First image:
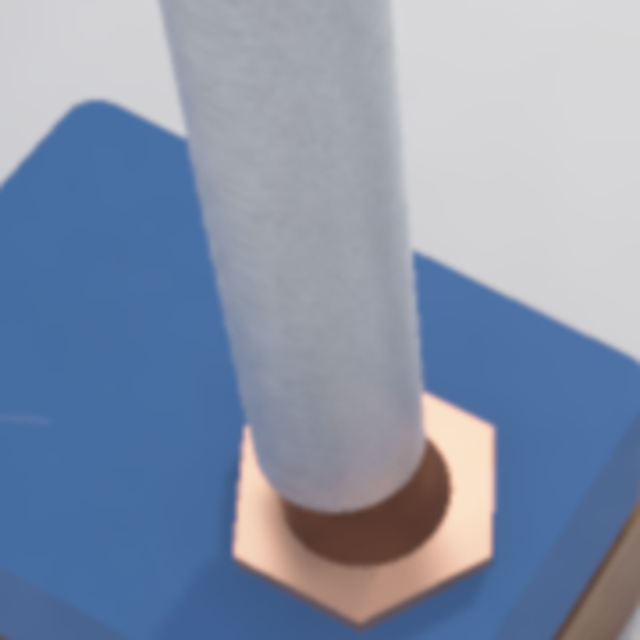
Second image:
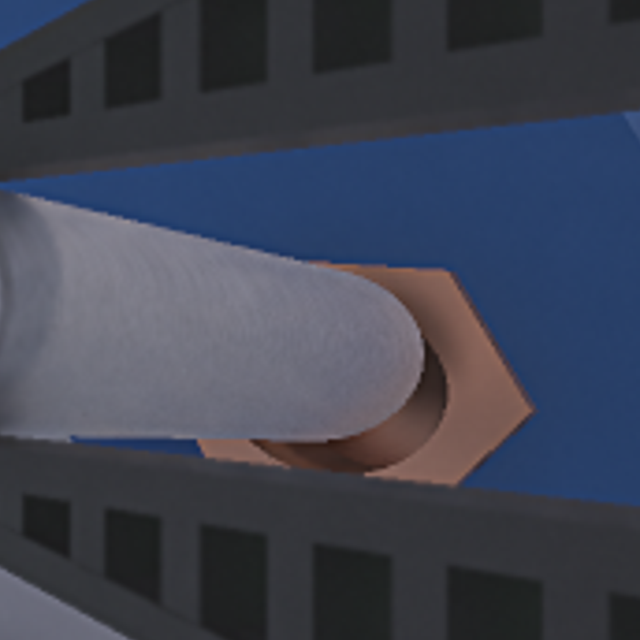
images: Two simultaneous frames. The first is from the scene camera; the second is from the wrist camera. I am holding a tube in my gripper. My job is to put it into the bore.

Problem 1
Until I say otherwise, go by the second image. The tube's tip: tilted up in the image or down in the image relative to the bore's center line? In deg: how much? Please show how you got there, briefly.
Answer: Tip at [308, 354]
50 mm back along its center line: [175, 337]
If it were straight, that would be at [163, 350]
The difference has a component of 12.8 px up in the image
At about 9.13 px/mm, that's 12.8 / 9.13 = 1.4 mm
Its tail end leans asin(1.4 / 50) = 2° that way, so its tip points down in the image
So: down, 2°

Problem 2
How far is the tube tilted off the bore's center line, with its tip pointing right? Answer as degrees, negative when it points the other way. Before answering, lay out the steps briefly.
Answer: Tip at [308, 354]
50 mm back along its center line: [175, 337]
If it were straight, that would be at [163, 350]
The difference has a component of 12.1 px right
At about 11.0 px/mm, that's 12.1 / 11.0 = 1.1 mm
Its tail end leans asin(1.1 / 50) = 1° that way, so its tip points left
So: -1

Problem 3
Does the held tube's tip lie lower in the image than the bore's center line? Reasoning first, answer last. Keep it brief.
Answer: Tip at [308, 354], bore at [332, 389]
Gap along the axis ≈ 8.2 mm
Pushed straight in, it lands at [328, 354]
Its miss has a component of 34.7 px up in the image
Scale that way ≈ 7.69 px/mm
Offset = 34.7 / 7.69 = 4.5 mm
So: no
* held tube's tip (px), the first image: [339, 436]
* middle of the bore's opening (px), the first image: [366, 490]
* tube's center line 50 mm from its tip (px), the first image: [304, 191]
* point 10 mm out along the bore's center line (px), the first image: [361, 452]
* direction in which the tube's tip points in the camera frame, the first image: [-0.04, 0.56, 0.83]
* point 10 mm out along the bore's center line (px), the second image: [308, 389]
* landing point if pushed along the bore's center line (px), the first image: [344, 467]
